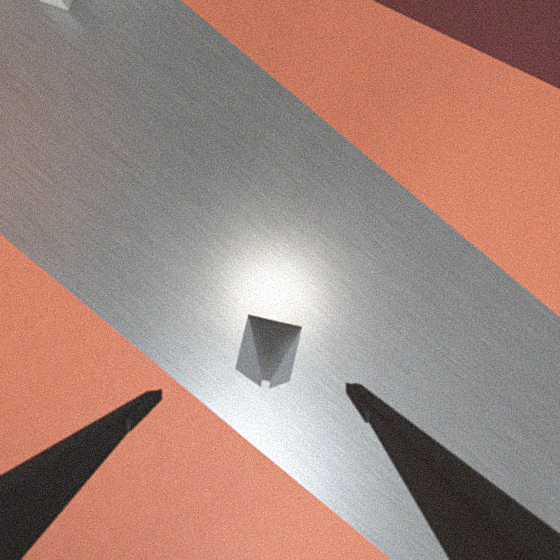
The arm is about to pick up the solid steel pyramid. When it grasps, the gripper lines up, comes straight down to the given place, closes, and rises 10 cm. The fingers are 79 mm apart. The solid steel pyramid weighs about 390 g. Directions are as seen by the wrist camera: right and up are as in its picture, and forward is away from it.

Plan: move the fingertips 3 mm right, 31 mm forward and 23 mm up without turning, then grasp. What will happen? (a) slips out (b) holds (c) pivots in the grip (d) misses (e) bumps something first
d

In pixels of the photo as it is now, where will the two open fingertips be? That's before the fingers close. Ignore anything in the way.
[191, 329] and [337, 324]

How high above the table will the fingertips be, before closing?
57 mm
